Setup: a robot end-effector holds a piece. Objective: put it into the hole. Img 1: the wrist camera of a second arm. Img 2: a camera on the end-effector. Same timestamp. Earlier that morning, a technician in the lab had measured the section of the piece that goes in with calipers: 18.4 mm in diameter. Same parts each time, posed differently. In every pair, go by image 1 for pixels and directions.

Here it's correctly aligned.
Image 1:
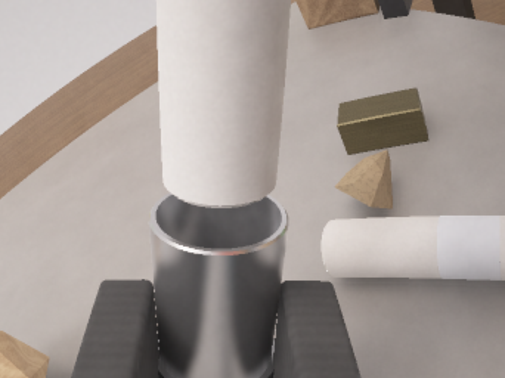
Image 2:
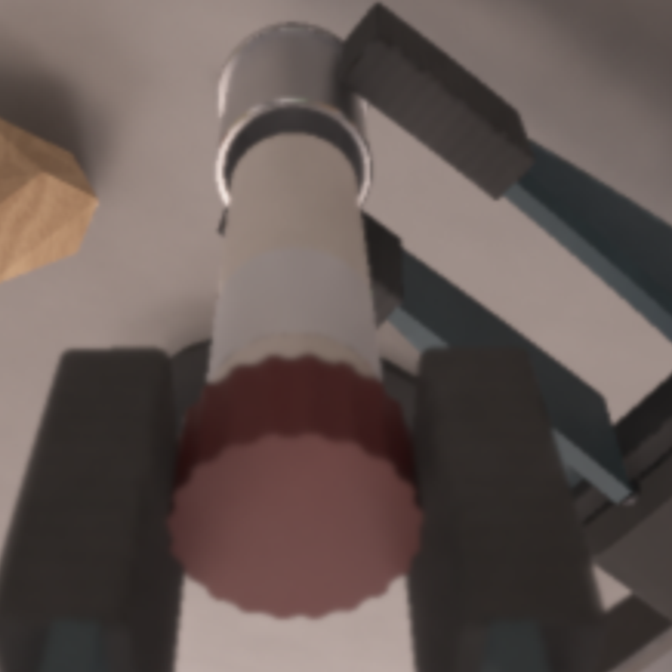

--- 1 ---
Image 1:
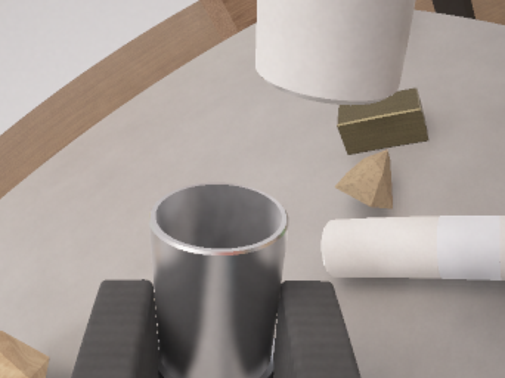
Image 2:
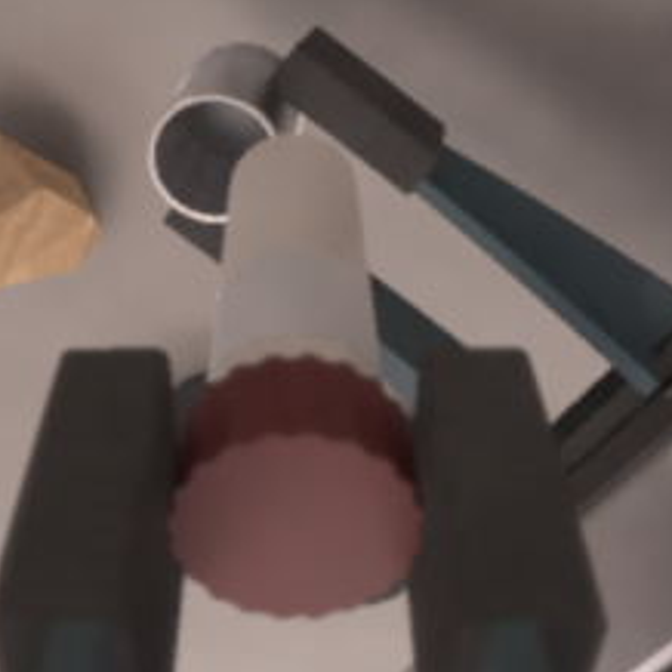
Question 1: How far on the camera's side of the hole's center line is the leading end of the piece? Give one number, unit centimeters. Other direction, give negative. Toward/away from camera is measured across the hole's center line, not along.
0.87
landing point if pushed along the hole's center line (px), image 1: [303, 249]

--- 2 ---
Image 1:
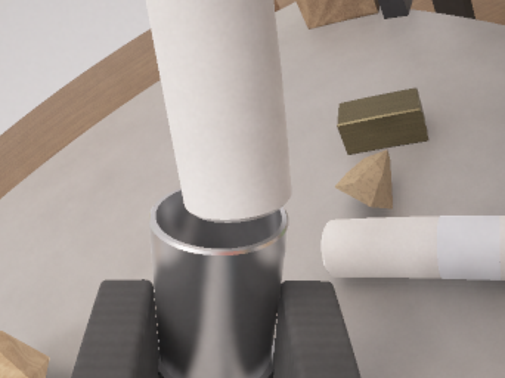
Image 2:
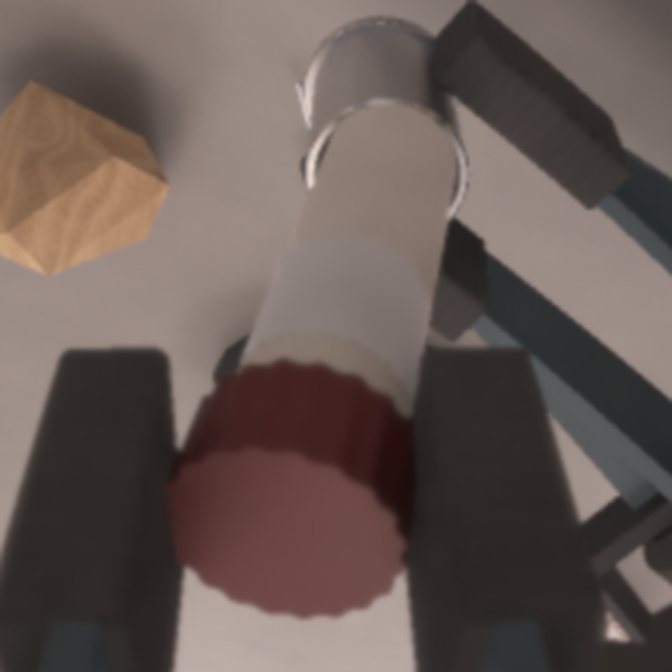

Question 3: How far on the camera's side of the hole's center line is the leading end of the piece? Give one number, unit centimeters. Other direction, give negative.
-0.18
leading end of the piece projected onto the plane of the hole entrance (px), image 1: [238, 208]
